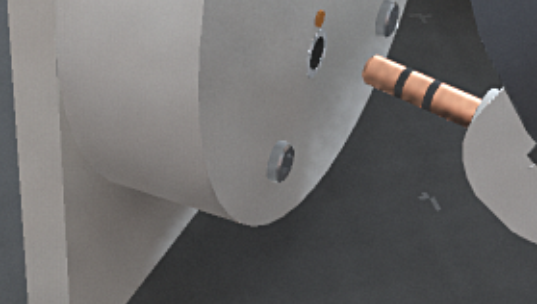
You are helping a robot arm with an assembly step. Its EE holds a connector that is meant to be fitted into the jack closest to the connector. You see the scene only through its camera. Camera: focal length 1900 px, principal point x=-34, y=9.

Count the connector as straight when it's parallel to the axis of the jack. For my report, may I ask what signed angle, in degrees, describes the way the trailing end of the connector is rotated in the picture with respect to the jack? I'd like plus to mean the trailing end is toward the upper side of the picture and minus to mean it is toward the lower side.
-8.1°

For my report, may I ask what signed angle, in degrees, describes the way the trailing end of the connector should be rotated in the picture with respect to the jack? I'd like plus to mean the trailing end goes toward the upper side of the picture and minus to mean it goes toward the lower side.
+8.1°

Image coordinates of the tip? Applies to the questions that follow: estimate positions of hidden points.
x=367, y=67

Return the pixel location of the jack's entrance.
x=316, y=53

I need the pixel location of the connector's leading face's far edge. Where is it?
x=370, y=68

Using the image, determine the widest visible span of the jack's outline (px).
35 px

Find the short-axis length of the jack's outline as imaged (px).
11 px

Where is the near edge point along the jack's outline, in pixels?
x=311, y=51

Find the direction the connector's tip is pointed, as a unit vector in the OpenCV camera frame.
[-0.78, -0.37, 0.50]

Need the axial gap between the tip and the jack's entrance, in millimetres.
6.1 mm

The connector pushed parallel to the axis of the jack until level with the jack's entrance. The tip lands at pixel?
x=316, y=53
